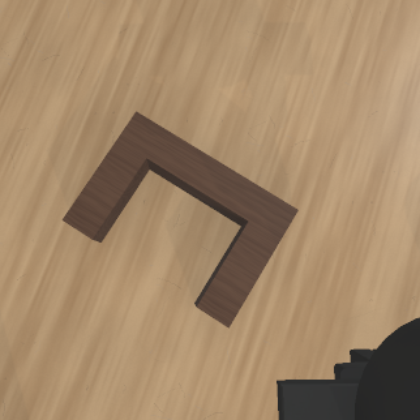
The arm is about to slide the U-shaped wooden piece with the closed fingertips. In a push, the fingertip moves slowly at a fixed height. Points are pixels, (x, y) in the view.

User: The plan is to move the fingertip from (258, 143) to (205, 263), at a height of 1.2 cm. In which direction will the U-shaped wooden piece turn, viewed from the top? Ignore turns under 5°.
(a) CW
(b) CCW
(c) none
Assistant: a

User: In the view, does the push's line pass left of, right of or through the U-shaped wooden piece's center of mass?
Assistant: Right of it

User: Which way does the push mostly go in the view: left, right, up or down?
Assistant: down
